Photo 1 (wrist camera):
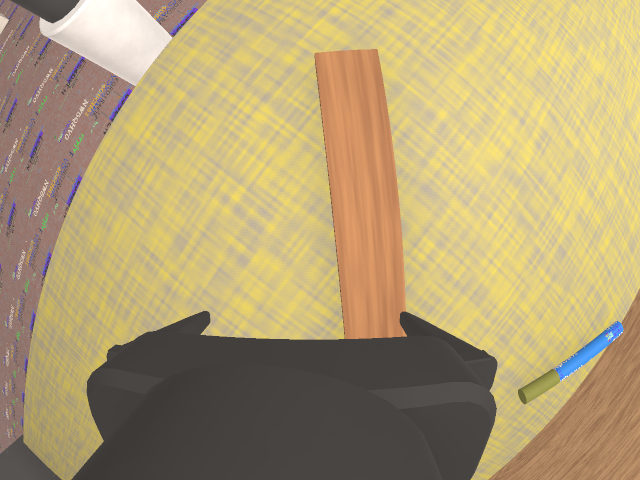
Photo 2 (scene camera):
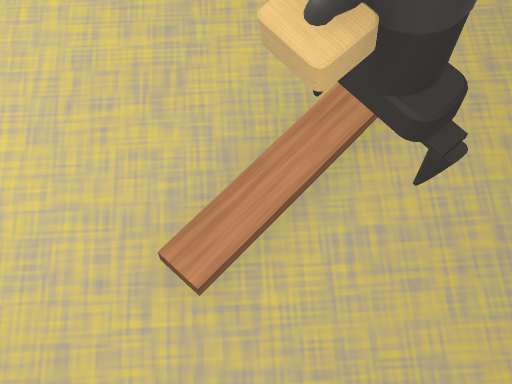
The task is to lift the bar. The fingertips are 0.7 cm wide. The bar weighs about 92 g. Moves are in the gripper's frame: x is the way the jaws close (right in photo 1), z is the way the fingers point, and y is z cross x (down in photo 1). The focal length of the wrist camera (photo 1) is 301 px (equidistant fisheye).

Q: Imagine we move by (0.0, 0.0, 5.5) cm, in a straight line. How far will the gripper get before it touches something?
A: About 4.6 cm
